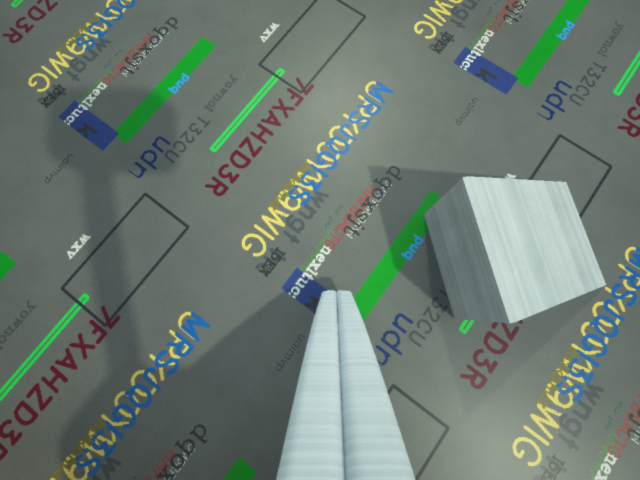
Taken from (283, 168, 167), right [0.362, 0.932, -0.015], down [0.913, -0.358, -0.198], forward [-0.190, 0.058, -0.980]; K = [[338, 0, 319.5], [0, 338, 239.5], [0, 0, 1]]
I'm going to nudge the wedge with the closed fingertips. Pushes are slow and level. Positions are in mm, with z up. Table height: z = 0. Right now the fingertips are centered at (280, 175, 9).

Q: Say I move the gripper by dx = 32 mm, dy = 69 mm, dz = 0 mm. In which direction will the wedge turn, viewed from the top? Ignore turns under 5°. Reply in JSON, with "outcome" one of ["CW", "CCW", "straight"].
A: {"outcome": "CCW"}

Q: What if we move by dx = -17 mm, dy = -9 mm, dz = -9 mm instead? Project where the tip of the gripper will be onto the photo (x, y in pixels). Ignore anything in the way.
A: (306, 272)

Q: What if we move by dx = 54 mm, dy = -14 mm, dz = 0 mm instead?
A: (353, 428)
